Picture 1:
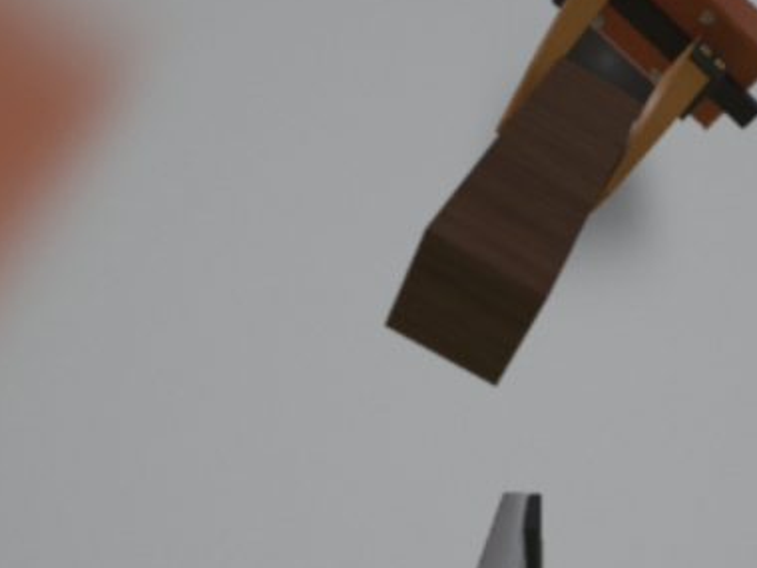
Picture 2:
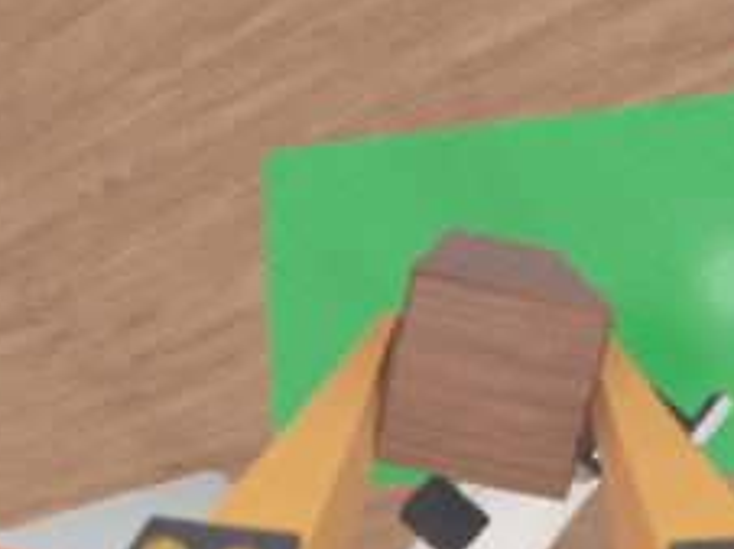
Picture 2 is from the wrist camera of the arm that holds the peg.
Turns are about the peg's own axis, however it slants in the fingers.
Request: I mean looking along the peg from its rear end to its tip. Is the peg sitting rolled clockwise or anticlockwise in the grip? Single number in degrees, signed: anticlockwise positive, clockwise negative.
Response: -12
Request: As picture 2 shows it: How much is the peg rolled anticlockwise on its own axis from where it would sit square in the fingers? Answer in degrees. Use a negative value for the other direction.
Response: -12
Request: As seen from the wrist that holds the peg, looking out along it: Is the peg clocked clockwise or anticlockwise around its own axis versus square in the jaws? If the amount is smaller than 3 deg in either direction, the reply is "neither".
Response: clockwise
